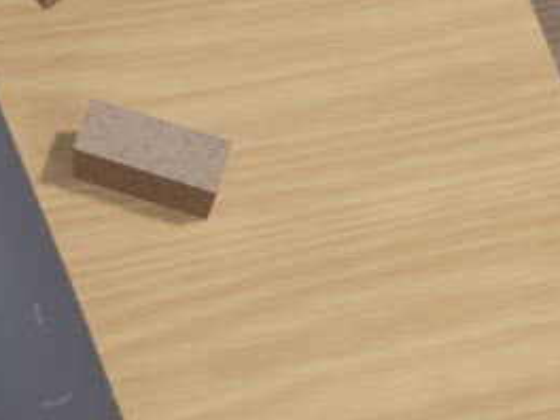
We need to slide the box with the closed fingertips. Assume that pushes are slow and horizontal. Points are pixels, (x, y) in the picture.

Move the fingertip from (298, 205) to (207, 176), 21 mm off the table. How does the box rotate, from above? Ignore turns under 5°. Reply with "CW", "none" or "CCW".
none
